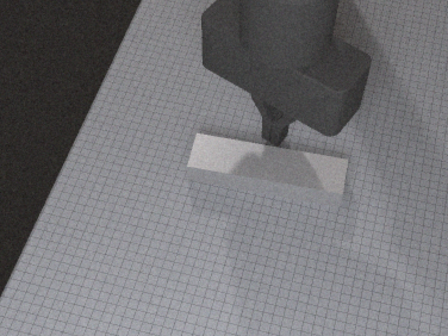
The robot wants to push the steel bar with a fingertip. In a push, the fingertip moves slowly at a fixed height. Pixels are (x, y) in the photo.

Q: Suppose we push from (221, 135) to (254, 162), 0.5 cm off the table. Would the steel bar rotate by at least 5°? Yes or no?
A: Yes
